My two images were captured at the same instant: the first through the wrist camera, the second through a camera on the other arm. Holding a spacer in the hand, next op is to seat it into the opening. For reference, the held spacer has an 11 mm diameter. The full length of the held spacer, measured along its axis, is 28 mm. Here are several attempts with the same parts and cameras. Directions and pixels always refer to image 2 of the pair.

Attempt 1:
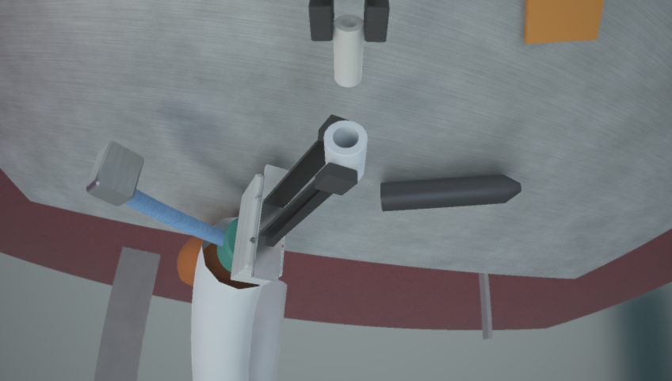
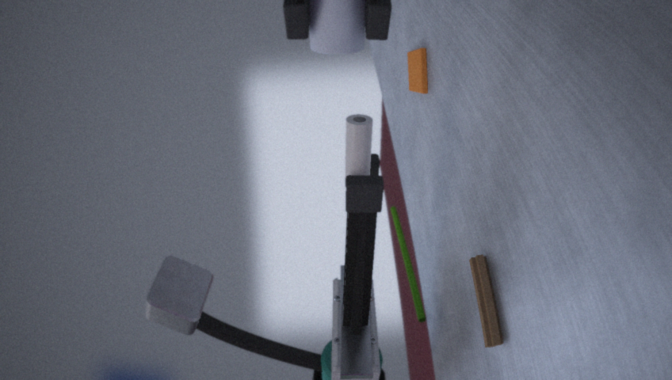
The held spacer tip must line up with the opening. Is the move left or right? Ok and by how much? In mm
left, 9.0 mm
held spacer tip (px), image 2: (359, 119)
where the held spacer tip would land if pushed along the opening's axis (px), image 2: (361, 48)

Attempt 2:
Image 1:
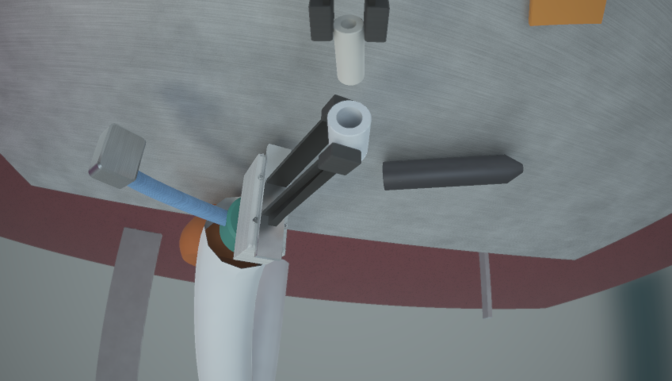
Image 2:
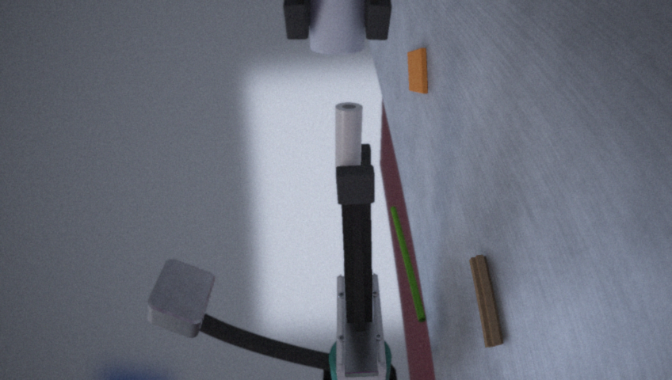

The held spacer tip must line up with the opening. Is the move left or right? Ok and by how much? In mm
left, 4.7 mm
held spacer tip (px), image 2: (349, 106)
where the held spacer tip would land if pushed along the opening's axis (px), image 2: (349, 48)

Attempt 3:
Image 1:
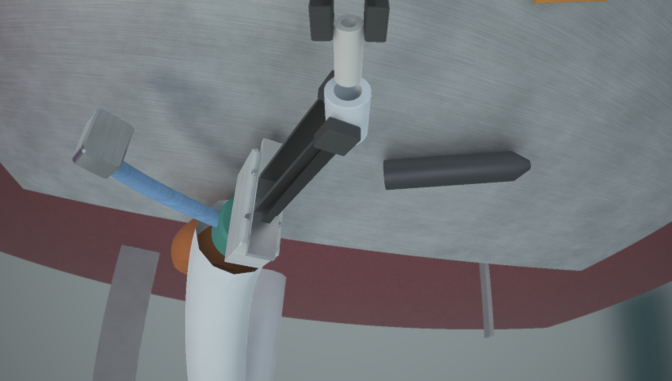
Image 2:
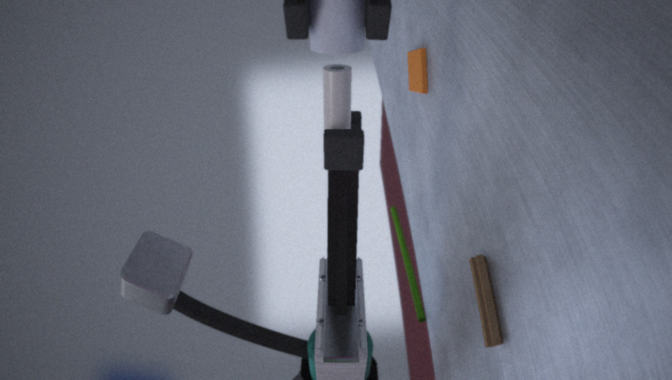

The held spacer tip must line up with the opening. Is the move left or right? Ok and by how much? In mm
0.0 mm
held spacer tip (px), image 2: (337, 67)
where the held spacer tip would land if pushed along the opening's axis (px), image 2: (337, 48)

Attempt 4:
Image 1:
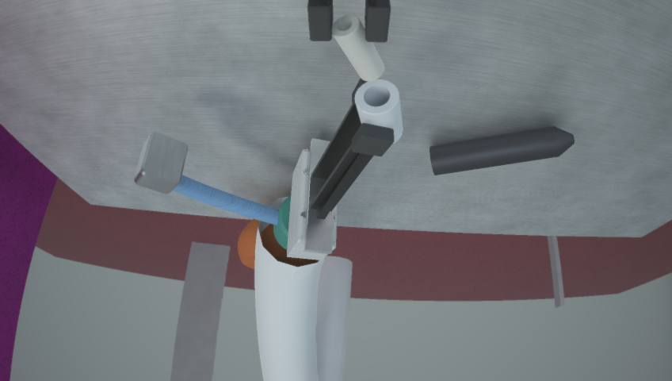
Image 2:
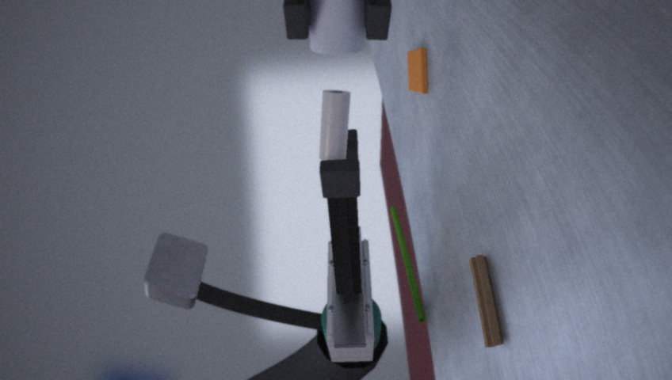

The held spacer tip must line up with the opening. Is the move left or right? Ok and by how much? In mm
right, 0.2 mm
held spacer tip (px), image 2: (336, 91)
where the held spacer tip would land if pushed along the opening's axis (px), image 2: (336, 48)
